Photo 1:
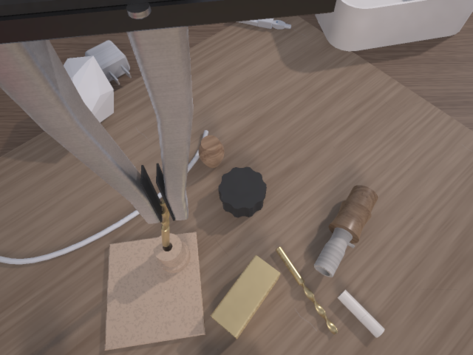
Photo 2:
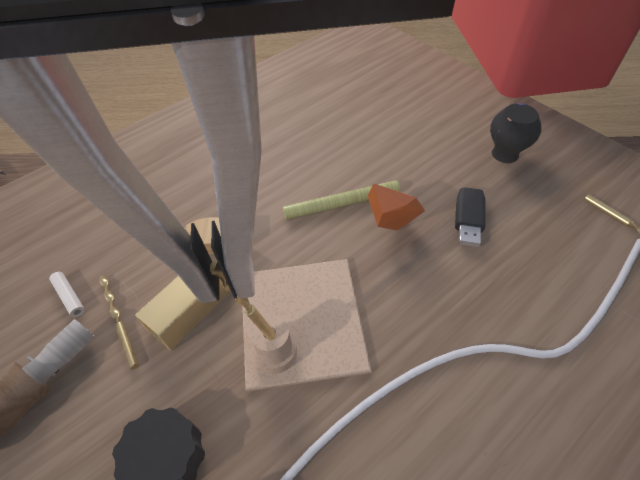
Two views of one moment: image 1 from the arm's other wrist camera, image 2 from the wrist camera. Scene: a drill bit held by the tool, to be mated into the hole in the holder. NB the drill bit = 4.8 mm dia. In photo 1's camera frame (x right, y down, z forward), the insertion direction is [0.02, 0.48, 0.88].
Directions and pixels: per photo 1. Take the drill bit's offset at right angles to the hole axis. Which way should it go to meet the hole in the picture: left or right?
Right

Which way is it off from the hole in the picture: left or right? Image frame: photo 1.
Left

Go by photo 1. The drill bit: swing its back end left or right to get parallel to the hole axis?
Left

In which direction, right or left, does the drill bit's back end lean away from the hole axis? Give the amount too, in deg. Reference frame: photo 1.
Right, 11 degrees

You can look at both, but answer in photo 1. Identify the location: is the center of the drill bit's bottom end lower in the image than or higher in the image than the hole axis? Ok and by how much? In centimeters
Higher, 0.19 cm

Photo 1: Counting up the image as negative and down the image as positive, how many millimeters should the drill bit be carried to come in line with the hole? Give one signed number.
+1.9 mm

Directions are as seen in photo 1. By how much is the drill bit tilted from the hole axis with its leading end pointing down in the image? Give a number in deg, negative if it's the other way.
2
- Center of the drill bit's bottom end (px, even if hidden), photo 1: (165, 243)
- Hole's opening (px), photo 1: (167, 246)
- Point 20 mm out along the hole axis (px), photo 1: (160, 236)
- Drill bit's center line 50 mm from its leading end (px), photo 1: (164, 212)
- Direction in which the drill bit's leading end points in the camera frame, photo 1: [-0.17, 0.50, 0.85]
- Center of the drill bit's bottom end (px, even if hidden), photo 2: (271, 335)
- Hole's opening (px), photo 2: (269, 332)
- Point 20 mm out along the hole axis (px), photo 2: (263, 313)
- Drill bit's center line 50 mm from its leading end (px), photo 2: (229, 285)
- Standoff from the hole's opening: 0.05 cm
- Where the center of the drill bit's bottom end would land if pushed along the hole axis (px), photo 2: (271, 336)
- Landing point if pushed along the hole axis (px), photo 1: (166, 243)
